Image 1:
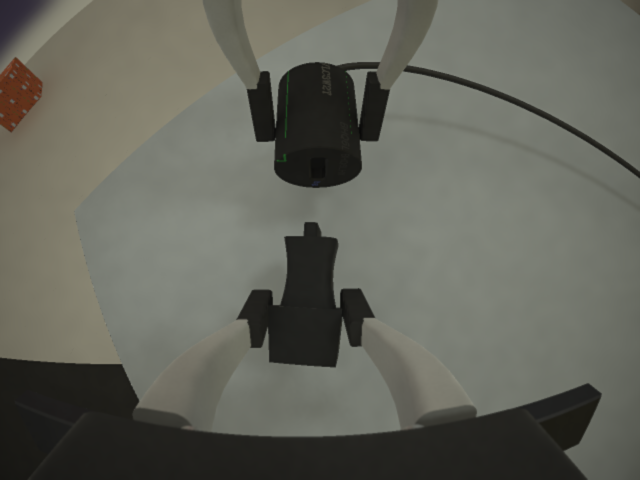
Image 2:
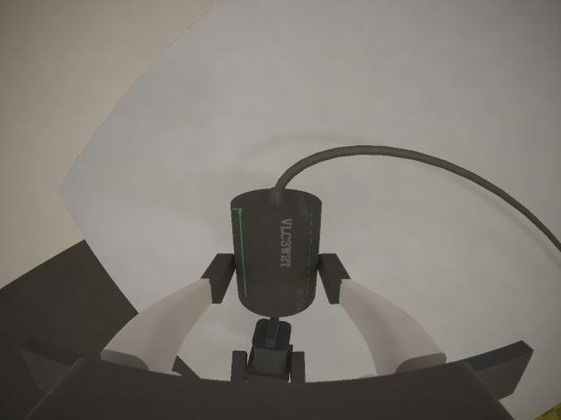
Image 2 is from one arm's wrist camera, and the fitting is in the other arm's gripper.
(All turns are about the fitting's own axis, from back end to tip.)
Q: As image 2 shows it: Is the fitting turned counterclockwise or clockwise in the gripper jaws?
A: clockwise
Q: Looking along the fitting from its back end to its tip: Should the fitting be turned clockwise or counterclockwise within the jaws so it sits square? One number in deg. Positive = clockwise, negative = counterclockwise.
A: +7
